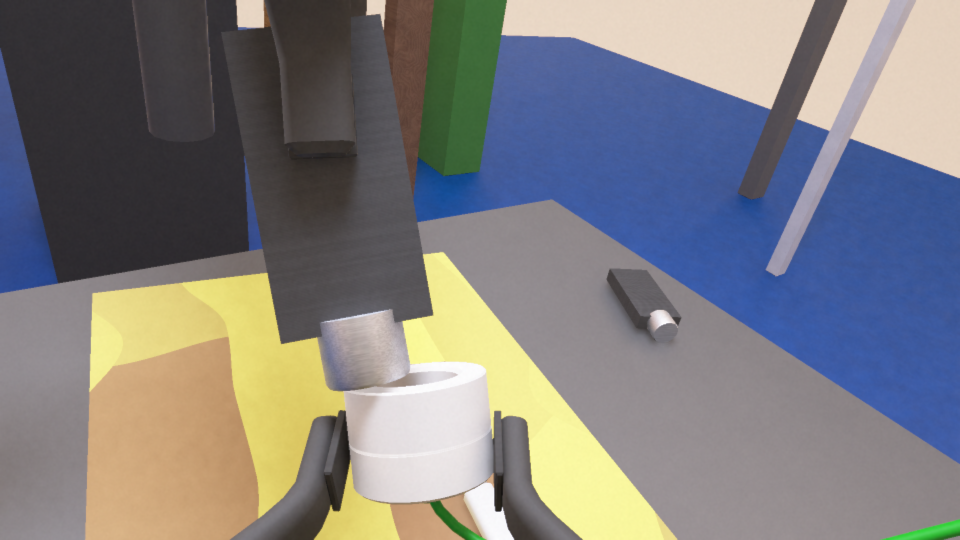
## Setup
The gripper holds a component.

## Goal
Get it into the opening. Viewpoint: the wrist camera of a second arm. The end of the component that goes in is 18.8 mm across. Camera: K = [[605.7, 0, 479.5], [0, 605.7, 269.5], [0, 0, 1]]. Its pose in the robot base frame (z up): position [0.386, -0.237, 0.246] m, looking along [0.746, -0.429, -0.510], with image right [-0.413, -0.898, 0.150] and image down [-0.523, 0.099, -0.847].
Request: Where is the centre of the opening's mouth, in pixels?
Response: (415, 376)
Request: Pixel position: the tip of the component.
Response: (369, 379)
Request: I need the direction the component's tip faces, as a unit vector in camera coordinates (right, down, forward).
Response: [0.17, 0.98, 0.06]
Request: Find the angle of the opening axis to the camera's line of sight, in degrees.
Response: 79
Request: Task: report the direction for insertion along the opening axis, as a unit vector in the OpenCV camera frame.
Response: [0.10, 0.99, 0.03]
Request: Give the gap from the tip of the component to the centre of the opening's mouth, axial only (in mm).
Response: 2.0
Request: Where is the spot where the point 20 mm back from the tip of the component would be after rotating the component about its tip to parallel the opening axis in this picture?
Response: (360, 289)
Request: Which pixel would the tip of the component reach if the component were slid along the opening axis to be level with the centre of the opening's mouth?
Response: (370, 387)
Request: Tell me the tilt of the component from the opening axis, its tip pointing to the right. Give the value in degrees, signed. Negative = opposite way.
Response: 4
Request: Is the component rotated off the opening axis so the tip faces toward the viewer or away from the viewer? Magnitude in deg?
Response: 1° away
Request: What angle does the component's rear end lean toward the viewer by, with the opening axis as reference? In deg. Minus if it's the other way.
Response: 1
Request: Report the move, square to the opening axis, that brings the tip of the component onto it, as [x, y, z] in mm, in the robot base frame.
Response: [3.4, -12.0, -2.2]
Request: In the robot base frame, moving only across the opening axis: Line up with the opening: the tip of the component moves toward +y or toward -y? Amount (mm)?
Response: 12.0 mm -y
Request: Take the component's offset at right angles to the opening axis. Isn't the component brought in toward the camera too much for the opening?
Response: Yes
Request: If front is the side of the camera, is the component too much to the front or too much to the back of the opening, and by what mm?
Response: Too much to the front, 7.2 mm.
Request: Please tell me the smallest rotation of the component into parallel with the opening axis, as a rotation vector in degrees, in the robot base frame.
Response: [4, 0, -2]
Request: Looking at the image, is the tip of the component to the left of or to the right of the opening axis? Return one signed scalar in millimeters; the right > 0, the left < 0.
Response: -10.4
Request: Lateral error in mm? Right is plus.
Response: -10.4 mm
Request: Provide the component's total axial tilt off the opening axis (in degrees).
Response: 5
